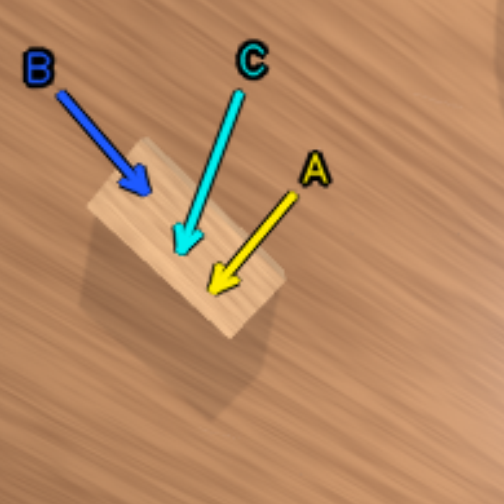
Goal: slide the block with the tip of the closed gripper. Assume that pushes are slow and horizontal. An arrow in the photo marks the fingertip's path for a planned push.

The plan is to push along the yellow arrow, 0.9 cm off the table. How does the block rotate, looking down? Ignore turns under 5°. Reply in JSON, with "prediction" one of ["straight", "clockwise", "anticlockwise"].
{"prediction": "clockwise"}
